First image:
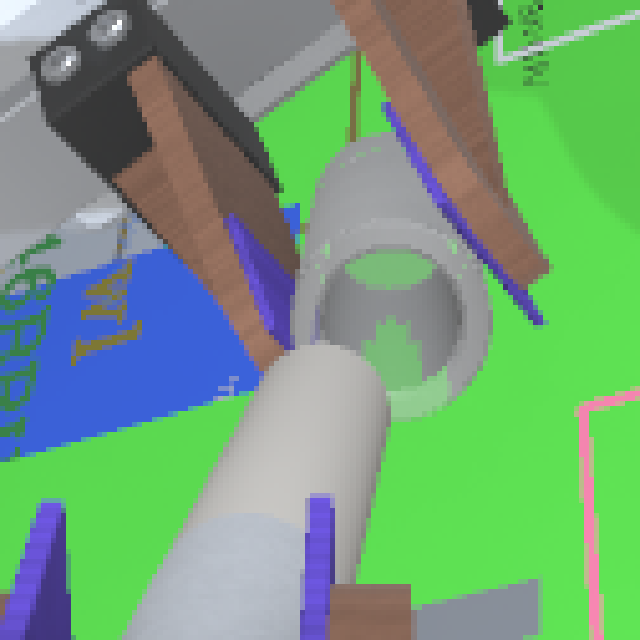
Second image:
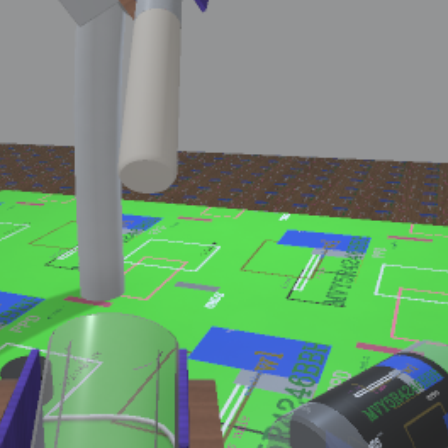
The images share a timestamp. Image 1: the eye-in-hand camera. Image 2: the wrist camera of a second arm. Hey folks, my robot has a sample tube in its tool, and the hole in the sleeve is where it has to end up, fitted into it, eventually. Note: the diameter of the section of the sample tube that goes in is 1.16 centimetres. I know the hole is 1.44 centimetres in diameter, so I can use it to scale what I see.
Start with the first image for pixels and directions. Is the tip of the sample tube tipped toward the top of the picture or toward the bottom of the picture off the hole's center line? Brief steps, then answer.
Tip at (322, 410)
30 mm back along its center line: (280, 523)
If it were straight, that would be at (307, 547)
The difference has a component of 23.2 px toward the top of the picture
At about 14.76 px/mm, that's 23.2 / 14.76 = 1.6 mm
Its rear end leans asin(1.6 / 30) = 3° that way, so its tip points toward the bottom of the picture
Answer: down
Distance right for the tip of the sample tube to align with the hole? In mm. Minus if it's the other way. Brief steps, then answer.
Tip at (322, 410), hole at (391, 322)
Gap along the axis ≈ 32.7 mm
Pushed straight in, it lands at (333, 311)
Its miss has a component of 57.3 px left
Scale that way ≈ 9.82 px/mm
Offset = 57.3 / 9.82 = 5.8 mm
Answer: 5.8
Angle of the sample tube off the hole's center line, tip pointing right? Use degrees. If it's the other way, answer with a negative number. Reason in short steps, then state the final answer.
Tip at (322, 410)
30 mm back along its center line: (280, 523)
If it were straight, that would be at (307, 547)
The difference has a component of 26.9 px left
At about 14.75 px/mm, that's 26.9 / 14.75 = 1.8 mm
Its rear end leans asin(1.8 / 30) = 3° that way, so its tip points right
Answer: 3
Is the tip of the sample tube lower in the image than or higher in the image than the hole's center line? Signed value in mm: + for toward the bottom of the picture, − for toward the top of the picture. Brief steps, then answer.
Tip at (322, 410), hole at (391, 322)
Gap along the axis ≈ 32.7 mm
Pushed straight in, it lands at (333, 311)
Its miss has a component of 11.0 px toward the top of the picture
Scale that way ≈ 9.83 px/mm
Offset = 11.0 / 9.83 = 1.1 mm
Answer: -1.1
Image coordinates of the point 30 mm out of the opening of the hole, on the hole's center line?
(392, 414)
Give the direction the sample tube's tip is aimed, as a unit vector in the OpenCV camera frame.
[0.06, 0.06, 1.00]
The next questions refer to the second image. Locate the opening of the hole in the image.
(114, 346)
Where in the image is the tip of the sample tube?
(147, 177)
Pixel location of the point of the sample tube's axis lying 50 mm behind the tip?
(158, 19)
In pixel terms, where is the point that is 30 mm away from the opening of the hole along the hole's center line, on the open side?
(126, 202)
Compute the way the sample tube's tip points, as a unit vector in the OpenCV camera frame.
[-0.02, 0.73, -0.68]
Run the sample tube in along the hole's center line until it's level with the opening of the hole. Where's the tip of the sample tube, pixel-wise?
(138, 332)
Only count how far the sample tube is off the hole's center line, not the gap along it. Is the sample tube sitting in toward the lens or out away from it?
in
